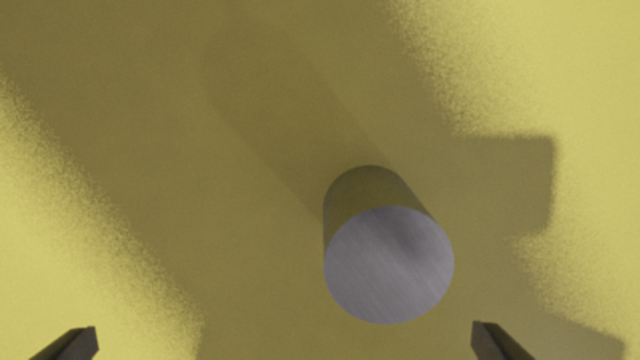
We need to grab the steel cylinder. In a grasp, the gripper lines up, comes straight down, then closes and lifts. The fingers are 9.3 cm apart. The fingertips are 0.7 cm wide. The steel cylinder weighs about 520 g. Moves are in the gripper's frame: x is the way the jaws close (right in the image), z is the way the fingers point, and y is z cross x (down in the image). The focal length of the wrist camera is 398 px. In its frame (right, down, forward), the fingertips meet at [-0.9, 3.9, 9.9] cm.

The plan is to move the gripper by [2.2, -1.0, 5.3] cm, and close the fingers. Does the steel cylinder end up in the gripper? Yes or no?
Yes

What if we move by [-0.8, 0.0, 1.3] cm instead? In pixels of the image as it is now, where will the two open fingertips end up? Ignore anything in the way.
[95, 308] and [425, 304]

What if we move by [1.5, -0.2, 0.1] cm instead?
[161, 326] and [530, 321]
